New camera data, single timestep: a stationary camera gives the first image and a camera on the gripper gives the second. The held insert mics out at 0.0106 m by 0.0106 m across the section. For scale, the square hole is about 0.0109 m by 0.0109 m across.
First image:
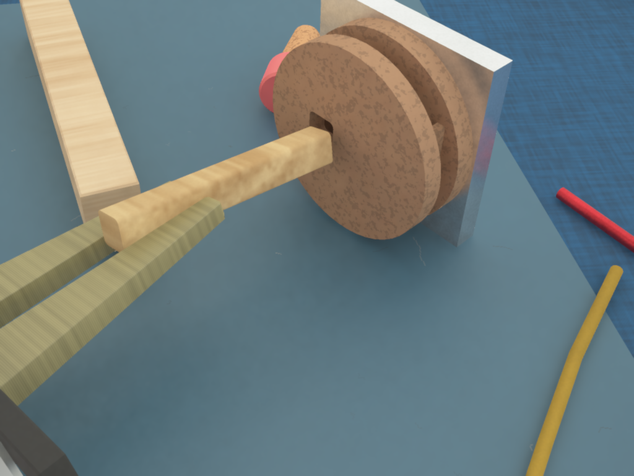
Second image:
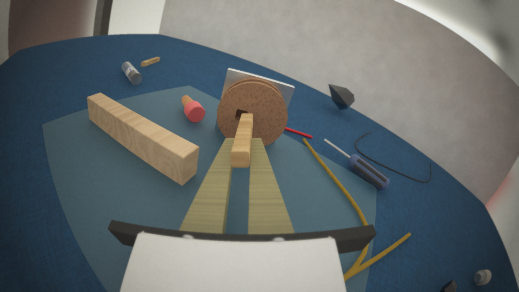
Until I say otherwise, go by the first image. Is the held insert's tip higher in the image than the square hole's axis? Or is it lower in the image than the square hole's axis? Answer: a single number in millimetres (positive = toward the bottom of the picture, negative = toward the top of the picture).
3.7
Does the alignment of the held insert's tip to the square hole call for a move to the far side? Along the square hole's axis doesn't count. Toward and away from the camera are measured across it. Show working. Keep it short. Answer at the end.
The first image: tip at [320, 144], square hole at [320, 130]
The second image: tip at [247, 118], square hole at [241, 115]
Let g be the gap along the axis, d the offset away from the first image's camera, and s the offset downward in the first image
s ≈ 3.7 mm
In the first image it looks 2.2 mm out along the axis: 0.82 g + 0.57 d = 2.2
In the second image it looks 5.8 mm across the axis (right is positive): -0.73 d + 0.68 s = 5.8
Solving: g = 5.8 mm, d = -4.5 mm
=> yes
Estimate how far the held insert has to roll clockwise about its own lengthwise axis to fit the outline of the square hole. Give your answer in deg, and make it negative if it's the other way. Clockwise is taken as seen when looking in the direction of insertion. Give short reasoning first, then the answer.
Across its tip, its midline runs from [319, 128] to [321, 160]
Matched to the square hole, that would run from [322, 130] to [318, 158]
So it's rolled about 16° counterclockwise
=> 16
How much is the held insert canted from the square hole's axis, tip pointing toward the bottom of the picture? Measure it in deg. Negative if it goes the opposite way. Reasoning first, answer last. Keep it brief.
Tip at [320, 144]
50 mm back along its center line: [189, 199]
If it were straight, that would be at [194, 216]
The difference has a component of 17.1 px toward the top of the picture
At about 3.55 px/mm, that's 17.1 / 3.55 = 4.8 mm
Its back end leans asin(4.8 / 50) = 6° that way, so its tip points toward the bottom of the picture
=> 6
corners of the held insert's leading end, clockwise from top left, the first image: [307, 125], [330, 132], [333, 164], [310, 156]
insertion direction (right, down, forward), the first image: [0.72, -0.47, 0.51]
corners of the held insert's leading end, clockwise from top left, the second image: [241, 113], [252, 113], [253, 124], [241, 124]
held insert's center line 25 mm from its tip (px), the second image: [245, 128]
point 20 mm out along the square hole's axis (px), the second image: [239, 124]
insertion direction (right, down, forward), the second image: [0.00, -0.55, 0.84]
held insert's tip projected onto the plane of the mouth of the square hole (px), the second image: [247, 116]
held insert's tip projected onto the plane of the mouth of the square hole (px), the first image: [333, 137]
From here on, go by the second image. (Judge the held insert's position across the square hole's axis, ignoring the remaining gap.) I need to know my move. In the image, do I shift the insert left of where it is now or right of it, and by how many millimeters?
Left of it, 5.8 mm
